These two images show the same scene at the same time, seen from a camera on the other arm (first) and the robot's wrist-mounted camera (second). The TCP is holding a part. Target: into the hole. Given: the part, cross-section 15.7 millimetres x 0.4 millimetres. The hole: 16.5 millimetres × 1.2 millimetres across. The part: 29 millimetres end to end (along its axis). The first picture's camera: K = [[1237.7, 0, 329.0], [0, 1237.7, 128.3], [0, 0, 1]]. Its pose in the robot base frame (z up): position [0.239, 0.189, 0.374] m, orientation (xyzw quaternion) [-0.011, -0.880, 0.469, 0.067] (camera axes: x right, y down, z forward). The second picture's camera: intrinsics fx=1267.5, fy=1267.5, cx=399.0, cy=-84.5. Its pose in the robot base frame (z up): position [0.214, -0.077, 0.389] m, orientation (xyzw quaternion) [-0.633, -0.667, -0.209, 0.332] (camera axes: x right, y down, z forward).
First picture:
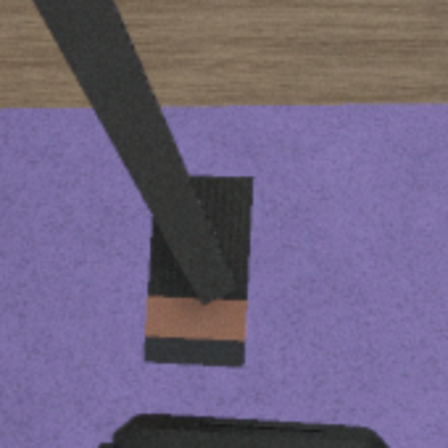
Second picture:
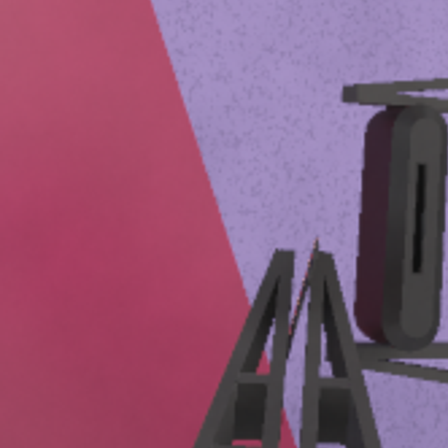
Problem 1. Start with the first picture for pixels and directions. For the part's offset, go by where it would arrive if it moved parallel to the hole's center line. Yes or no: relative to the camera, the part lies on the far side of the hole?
Yes

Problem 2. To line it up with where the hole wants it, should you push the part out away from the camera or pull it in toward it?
Pull in

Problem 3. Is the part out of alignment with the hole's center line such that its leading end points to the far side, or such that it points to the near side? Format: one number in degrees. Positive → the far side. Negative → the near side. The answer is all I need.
-17

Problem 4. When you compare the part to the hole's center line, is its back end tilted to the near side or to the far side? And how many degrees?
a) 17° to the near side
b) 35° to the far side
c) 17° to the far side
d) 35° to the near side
c

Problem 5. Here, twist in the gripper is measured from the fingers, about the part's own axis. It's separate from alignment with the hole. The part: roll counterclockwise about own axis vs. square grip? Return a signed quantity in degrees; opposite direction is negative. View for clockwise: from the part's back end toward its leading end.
-12

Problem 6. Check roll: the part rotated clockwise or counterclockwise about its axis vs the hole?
Clockwise

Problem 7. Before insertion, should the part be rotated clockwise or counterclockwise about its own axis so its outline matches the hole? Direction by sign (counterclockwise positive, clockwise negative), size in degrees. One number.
12

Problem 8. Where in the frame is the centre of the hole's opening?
(262, 426)

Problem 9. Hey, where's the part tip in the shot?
(193, 365)

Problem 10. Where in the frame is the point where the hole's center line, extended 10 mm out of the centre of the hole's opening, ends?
(268, 356)

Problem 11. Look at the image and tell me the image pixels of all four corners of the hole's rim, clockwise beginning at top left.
(202, 421), (322, 428), (323, 431), (202, 424)

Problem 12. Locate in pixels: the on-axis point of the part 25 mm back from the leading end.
(202, 200)

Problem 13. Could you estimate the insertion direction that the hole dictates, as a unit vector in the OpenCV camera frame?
[-0.08, 0.98, 0.16]

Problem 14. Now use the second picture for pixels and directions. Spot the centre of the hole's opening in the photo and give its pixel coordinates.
(419, 218)

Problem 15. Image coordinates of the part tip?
(302, 287)

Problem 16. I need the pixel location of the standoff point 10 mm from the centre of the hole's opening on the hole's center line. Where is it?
(444, 220)

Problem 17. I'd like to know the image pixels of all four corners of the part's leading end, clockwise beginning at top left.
(315, 236), (318, 237), (289, 339), (286, 338)

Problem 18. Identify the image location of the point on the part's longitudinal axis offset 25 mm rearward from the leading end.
(301, 305)

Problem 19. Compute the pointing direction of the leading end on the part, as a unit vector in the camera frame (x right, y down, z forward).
[-0.07, 0.20, 0.98]

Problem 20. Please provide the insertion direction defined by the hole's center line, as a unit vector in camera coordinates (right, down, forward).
[-0.35, 0.19, 0.92]

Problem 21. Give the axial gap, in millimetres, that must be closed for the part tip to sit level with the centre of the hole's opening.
1.2 mm

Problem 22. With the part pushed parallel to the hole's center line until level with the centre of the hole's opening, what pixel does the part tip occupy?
(300, 287)

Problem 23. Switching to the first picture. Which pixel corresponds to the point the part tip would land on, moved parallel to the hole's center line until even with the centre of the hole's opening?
(192, 372)

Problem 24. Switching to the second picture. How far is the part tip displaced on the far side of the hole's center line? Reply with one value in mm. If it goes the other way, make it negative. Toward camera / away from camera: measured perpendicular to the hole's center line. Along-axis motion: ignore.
-17.4

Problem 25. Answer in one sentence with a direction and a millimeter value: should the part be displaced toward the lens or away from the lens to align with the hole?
It should be displaced 17.4 mm away from the lens.
